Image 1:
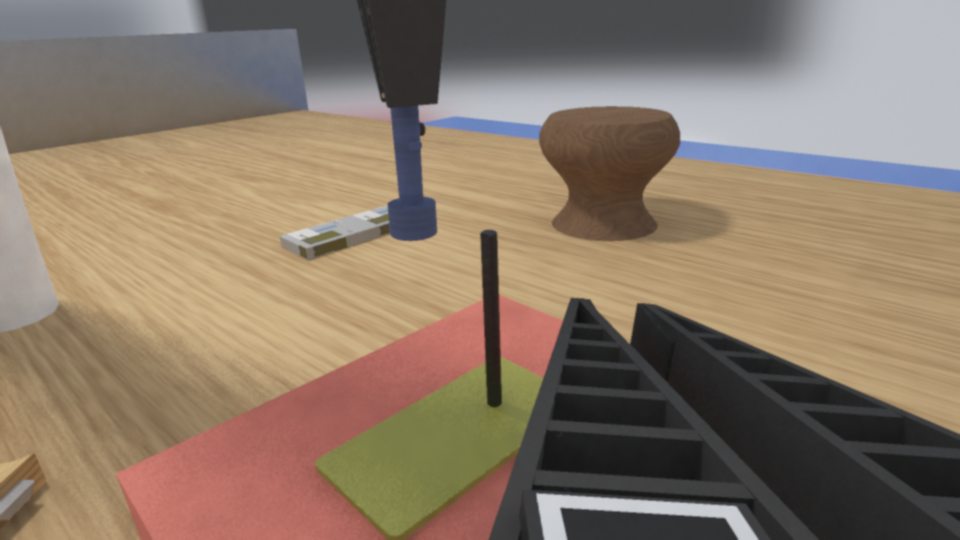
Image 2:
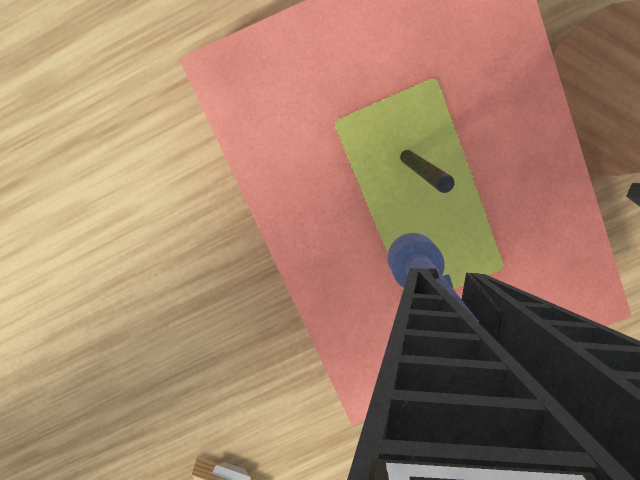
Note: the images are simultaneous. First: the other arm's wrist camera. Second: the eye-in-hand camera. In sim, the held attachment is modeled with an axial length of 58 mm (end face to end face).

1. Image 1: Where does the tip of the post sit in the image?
(488, 231)

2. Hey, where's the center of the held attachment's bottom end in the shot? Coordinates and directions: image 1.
(413, 233)

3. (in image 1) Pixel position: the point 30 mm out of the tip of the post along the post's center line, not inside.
(485, 134)

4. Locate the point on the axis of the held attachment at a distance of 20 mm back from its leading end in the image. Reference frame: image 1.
(409, 169)

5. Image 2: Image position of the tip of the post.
(445, 183)

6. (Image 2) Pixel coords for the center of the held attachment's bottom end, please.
(412, 256)

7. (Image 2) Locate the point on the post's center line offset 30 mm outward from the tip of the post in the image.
(475, 205)

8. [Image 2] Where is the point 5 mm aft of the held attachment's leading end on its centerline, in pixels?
(415, 261)

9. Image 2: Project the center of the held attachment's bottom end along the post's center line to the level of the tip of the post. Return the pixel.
(411, 256)

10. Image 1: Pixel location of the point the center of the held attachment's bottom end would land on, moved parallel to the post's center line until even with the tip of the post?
(414, 234)

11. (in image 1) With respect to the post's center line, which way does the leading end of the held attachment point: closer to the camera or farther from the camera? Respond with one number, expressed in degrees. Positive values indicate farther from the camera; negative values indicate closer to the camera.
0

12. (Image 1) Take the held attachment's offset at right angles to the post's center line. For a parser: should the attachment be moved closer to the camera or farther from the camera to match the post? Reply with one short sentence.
It should be moved closer to the camera.

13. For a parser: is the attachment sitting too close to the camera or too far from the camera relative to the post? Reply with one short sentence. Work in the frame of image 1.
It is too far from the camera.

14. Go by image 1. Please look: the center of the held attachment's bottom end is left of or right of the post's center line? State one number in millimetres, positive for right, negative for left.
-23.2

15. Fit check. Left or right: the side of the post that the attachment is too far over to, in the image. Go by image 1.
Left
